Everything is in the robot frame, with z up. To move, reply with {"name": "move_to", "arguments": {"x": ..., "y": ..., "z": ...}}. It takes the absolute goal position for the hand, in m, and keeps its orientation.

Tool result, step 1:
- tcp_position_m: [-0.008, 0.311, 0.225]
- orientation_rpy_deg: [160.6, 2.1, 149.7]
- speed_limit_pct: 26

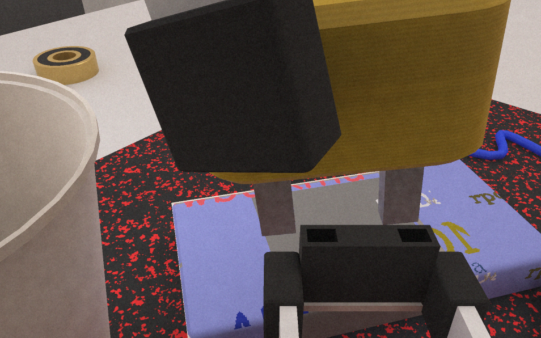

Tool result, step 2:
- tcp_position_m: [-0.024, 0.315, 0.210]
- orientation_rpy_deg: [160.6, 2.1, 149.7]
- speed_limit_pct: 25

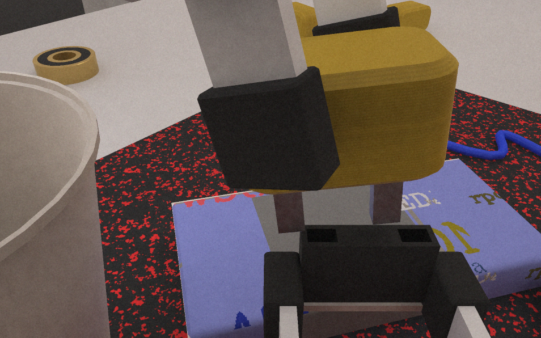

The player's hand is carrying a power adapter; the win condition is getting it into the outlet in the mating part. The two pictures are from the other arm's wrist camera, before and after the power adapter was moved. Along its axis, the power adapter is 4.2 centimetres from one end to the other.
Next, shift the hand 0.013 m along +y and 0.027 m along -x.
{"name": "move_to", "arguments": {"x": -0.051, "y": 0.328, "z": 0.210}}
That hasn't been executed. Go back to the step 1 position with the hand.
{"name": "move_to", "arguments": {"x": -0.008, "y": 0.311, "z": 0.225}}
